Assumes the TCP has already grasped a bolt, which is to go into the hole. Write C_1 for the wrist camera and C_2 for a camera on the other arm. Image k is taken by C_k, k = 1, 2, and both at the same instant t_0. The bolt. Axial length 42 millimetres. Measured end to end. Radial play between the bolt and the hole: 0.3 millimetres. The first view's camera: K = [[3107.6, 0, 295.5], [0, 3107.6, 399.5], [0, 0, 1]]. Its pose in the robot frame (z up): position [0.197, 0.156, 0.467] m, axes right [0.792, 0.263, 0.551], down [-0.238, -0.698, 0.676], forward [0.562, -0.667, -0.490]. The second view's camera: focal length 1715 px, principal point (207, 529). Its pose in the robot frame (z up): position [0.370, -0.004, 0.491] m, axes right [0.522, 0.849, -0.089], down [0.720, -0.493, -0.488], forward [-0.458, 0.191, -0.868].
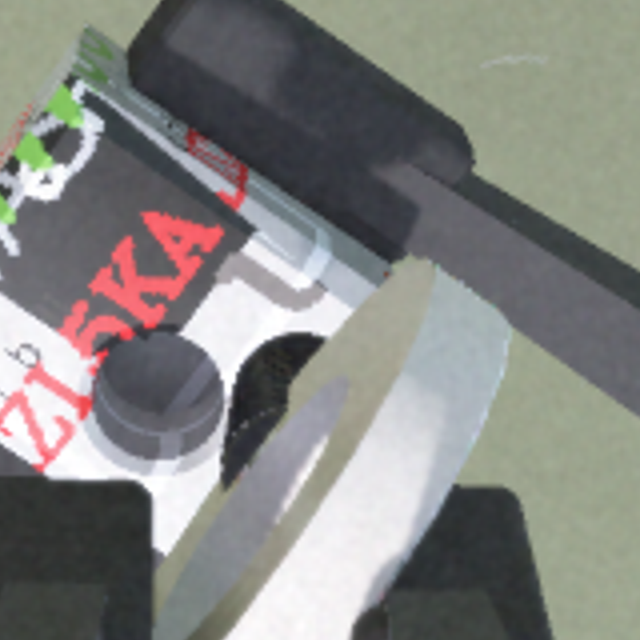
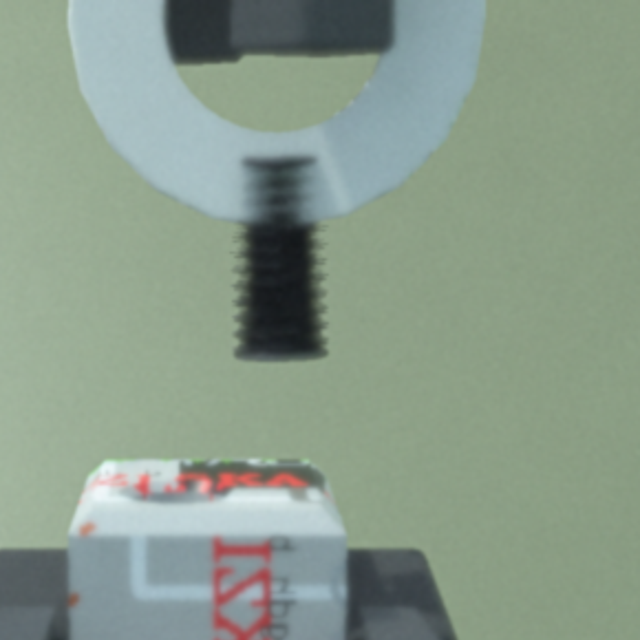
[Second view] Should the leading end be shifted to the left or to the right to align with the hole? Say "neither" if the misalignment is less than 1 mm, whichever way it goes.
Left
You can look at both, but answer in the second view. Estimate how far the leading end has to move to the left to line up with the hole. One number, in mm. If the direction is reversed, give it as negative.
8.5
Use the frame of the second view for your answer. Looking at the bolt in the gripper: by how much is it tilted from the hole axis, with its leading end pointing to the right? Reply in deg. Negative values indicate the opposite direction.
1
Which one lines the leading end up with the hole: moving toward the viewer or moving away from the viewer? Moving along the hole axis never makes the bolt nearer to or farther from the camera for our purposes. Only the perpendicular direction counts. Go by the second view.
Away
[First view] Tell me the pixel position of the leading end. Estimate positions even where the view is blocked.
(299, 393)
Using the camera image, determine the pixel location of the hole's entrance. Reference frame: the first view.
(157, 400)
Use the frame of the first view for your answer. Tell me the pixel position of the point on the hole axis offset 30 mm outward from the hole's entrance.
(138, 562)
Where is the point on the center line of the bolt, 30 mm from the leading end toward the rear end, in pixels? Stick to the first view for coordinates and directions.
(283, 568)
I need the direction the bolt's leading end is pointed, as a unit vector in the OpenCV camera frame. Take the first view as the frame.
[0.03, -0.29, 0.96]
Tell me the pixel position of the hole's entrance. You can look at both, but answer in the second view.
(177, 491)
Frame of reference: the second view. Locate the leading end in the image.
(280, 357)
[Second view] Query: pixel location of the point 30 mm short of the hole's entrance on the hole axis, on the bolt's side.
(176, 129)
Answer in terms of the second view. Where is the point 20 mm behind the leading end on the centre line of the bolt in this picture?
(277, 102)
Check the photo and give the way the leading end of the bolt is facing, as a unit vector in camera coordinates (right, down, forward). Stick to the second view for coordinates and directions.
[0.02, 0.98, 0.19]
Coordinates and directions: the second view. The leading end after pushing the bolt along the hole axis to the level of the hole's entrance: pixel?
(279, 503)
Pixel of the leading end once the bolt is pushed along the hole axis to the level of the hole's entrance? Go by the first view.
(297, 338)
